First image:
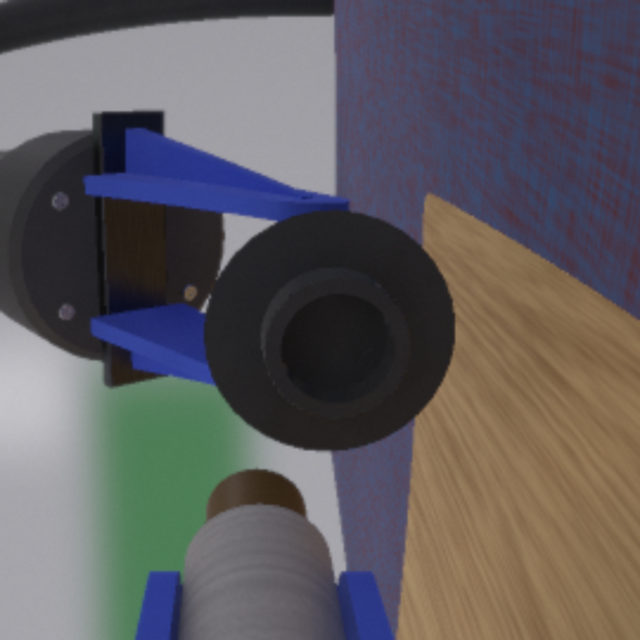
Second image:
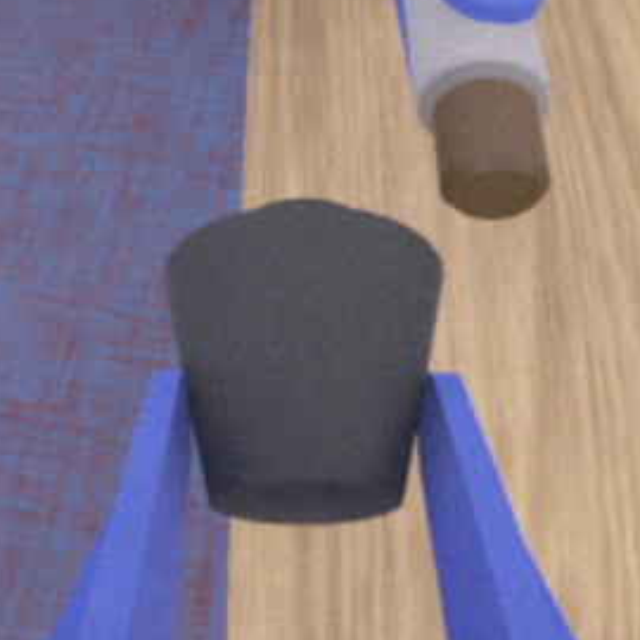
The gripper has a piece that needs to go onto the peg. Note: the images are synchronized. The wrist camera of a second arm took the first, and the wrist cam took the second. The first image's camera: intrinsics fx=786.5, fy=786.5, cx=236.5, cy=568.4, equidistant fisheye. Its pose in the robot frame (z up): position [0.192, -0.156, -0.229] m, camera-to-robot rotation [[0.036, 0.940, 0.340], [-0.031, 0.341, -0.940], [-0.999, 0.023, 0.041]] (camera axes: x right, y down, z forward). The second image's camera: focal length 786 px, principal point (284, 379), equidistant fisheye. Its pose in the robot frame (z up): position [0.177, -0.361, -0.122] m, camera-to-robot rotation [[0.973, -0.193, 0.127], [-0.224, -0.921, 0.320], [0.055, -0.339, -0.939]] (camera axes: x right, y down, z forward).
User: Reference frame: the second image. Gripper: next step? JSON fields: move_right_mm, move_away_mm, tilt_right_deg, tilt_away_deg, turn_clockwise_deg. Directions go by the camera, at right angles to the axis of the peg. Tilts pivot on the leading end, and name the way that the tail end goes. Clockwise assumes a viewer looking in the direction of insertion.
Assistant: {"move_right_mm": 33.3, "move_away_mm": -8.9, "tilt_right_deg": -2, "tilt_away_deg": 1, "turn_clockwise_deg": 0}
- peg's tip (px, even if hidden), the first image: (255, 507)
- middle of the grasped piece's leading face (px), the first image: (338, 349)
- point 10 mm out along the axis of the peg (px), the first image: (254, 483)
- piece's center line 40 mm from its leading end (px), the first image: (313, 298)
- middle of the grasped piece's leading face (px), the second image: (303, 240)
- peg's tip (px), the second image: (496, 196)
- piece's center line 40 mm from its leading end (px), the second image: (305, 460)
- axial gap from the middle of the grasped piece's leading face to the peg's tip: 2 mm
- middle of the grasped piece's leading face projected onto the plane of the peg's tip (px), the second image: (303, 232)
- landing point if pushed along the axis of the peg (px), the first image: (339, 352)
